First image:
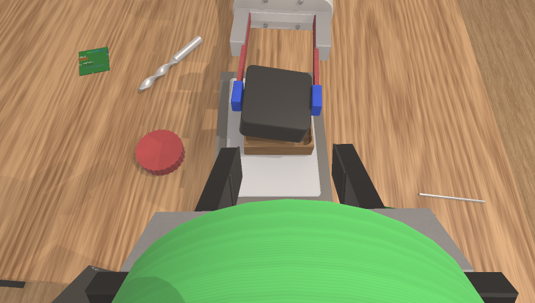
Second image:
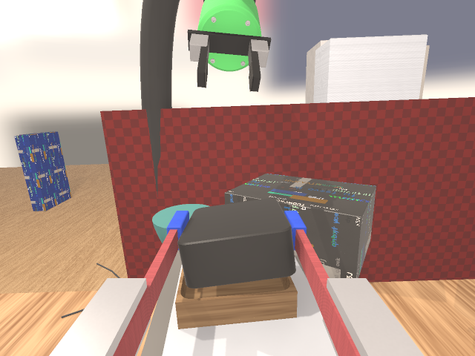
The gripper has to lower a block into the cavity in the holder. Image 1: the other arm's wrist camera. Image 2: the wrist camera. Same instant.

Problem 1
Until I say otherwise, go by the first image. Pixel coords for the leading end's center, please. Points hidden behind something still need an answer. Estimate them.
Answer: (273, 111)
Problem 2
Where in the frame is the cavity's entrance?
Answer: (278, 117)
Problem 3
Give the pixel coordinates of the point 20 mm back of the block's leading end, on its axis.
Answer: (277, 99)
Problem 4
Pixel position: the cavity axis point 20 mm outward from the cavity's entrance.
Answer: (279, 104)
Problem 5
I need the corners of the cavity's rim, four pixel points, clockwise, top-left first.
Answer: (246, 91), (307, 91), (312, 145), (245, 144)
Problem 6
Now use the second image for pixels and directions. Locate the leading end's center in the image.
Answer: (240, 255)
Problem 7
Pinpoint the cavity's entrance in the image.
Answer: (233, 262)
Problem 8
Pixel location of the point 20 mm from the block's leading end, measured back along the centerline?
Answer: (235, 224)
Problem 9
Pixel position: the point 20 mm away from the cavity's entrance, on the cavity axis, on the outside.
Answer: (231, 232)
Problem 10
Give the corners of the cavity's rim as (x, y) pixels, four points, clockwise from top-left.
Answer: (189, 242), (269, 236), (293, 289), (178, 300)
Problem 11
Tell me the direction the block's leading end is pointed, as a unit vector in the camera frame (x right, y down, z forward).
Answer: [0.14, 0.97, 0.19]
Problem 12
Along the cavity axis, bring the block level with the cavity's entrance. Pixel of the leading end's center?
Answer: (240, 263)
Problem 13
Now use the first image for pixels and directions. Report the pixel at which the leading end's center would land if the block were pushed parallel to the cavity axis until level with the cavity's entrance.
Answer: (273, 114)
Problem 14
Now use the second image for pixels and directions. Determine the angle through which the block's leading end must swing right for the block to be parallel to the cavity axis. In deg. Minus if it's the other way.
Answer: -6
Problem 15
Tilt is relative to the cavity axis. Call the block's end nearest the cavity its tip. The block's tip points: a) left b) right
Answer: b
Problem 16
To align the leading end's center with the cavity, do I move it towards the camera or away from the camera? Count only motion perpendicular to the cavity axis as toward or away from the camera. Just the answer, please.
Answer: away
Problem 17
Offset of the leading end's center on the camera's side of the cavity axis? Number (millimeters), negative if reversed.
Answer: 2.2
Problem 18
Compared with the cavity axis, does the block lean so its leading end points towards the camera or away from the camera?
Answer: towards
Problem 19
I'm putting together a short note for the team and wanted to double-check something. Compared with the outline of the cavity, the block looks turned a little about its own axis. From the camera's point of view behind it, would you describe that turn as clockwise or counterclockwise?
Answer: Clockwise
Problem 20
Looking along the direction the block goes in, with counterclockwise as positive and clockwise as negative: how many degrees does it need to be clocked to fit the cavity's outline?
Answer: 5°
